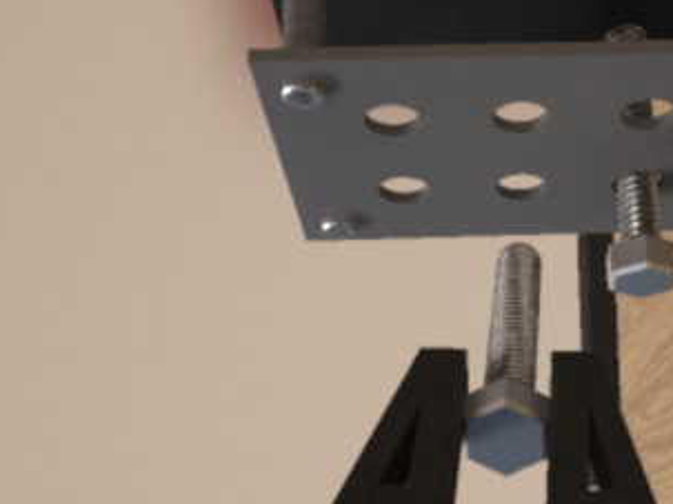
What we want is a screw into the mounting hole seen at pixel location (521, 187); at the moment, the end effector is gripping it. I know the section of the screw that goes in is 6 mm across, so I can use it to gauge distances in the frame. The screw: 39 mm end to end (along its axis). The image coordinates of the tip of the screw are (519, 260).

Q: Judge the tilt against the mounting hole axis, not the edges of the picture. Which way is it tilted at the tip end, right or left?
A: right
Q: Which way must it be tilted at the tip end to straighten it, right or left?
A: left
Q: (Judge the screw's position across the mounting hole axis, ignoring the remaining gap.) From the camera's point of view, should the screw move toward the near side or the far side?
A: Toward the far side.
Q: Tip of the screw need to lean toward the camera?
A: Yes
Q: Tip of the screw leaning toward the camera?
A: No
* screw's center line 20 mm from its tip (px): (512, 343)
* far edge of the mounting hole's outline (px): (521, 200)
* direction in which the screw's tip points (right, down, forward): [0.01, -0.61, 0.79]
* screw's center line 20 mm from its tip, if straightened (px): (525, 404)
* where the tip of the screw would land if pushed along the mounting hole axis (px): (515, 166)
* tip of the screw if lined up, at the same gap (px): (525, 280)
